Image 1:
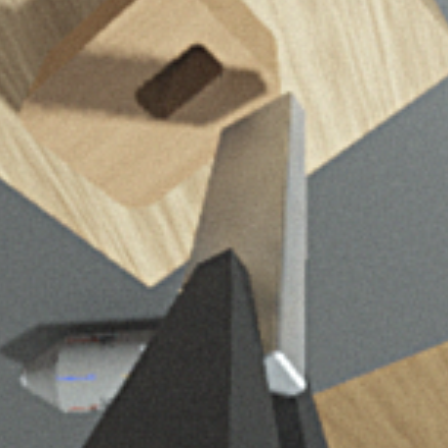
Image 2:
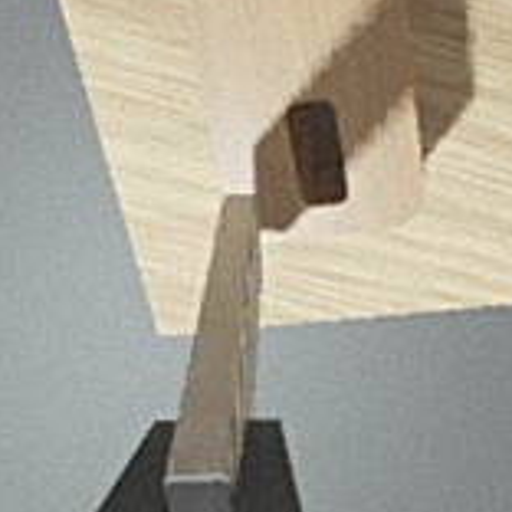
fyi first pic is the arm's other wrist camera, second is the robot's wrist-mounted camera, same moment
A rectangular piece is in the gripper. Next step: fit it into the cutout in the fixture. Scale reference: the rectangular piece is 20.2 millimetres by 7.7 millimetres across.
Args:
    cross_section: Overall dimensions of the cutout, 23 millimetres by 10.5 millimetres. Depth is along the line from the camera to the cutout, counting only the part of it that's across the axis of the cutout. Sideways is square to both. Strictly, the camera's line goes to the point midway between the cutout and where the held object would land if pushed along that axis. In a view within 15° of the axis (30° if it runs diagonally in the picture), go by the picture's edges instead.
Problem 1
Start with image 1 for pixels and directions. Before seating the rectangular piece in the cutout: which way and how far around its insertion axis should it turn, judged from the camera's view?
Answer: counterclockwise 9°
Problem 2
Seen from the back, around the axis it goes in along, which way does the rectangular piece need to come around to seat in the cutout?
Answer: Counterclockwise
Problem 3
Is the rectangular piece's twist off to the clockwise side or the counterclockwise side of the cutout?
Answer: clockwise
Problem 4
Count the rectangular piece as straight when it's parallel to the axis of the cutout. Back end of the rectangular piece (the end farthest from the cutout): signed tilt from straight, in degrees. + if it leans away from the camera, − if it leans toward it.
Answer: -6°
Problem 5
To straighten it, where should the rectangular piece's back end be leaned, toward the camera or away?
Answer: It should be leaned away from the camera.
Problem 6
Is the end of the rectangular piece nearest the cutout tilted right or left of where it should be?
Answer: right
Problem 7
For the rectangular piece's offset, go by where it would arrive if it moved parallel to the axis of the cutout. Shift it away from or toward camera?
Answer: Toward
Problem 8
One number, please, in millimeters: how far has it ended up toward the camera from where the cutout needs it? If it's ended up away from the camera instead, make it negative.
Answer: -3.0 mm
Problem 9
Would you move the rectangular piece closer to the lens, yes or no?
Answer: Yes
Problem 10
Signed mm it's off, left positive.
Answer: -20.6 mm
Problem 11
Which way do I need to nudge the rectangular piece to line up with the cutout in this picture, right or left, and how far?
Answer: Left, 20.6 mm
